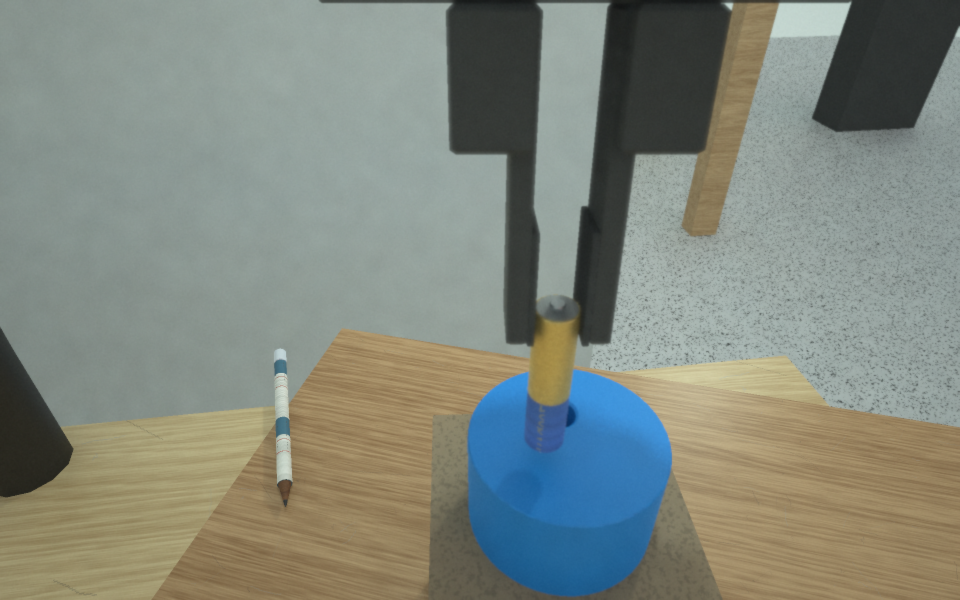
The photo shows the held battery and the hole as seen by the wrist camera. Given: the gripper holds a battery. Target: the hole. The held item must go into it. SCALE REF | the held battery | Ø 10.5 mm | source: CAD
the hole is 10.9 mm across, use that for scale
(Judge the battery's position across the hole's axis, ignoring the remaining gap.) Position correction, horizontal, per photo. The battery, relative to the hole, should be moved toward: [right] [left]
Right
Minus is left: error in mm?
-3.0 mm
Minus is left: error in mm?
-3.0 mm
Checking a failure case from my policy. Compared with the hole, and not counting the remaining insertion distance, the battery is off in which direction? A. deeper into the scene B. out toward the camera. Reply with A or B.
B
